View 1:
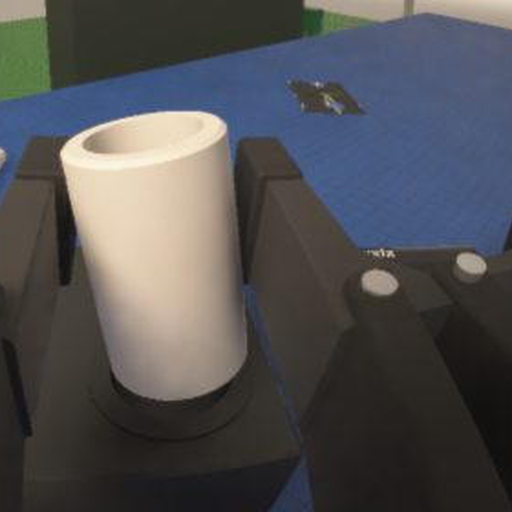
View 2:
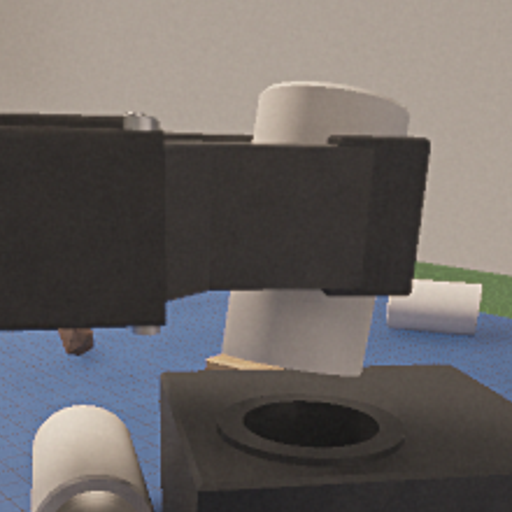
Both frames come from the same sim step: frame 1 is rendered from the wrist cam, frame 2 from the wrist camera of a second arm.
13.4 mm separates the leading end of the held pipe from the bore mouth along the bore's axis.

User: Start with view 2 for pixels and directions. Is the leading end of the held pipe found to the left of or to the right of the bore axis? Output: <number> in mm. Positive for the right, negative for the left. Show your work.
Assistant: Lower end at [291, 362], bore at [310, 422]
Gap along the axis ≈ 13.4 mm
Pushed straight in, it lands at [287, 423]
Its miss has a component of 22.9 px to the left
Scale that way ≈ 4.69 px/mm
Offset = 22.9 / 4.69 = 4.9 mm
Final answer: -4.9

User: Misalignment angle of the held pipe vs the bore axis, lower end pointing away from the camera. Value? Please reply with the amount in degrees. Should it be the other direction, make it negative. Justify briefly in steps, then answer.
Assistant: If it were straight, the held pipe would be seen about 75° from end-on
It's seen about 85° from end-on
Its tail end leans 85 - 75 = 10° further from the camera, so its lower end points nearer to the camera
Final answer: -10

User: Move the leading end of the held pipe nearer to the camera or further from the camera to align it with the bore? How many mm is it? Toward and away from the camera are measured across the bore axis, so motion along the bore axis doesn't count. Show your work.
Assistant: View 2: lower end at [291, 362], bore at [310, 422]
View 1: lower end at [178, 351], bore at [171, 369]
Let g be the gap along the axis, d the offset away from view 2's camera, and s the offset to the right in view 2
s ≈ -4.9 mm
In view 2 it looks 12.0 mm out along the axis: 0.94 g + 0.34 d + 0.01 s = 12.0
In view 1 it looks 1.2 mm across the axis (right is positive): -1.0 d + 0.1 s = 1.2
Solving: g = 13.4 mm, d = -1.7 mm
Final answer: Further, 1.7 mm

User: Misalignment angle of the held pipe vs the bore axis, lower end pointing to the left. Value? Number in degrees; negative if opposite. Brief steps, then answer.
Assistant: Lower end at [291, 362]
30 mm back along its center line: [316, 211]
If it were straight, that would be at [299, 209]
The difference has a component of 16.9 px to the right
At about 5.18 px/mm, that's 16.9 / 5.18 = 3.3 mm
Its tail end leans asin(3.3 / 30) = 6° that way, so its lower end points to the left
Final answer: +6
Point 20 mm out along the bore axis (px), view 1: [175, 314]
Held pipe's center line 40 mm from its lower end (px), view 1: [151, 184]
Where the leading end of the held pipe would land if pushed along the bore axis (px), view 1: [175, 386]

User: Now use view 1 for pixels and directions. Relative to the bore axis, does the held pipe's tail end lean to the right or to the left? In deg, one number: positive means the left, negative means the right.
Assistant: +10

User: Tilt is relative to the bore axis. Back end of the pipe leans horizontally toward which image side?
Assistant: Left
